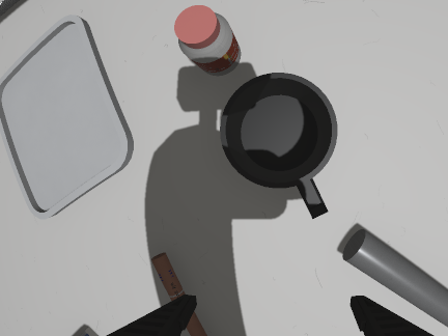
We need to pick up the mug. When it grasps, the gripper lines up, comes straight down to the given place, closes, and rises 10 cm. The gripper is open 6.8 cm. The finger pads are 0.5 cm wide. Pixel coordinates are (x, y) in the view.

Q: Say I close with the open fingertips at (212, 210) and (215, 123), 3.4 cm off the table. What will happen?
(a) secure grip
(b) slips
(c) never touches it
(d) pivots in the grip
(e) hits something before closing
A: c
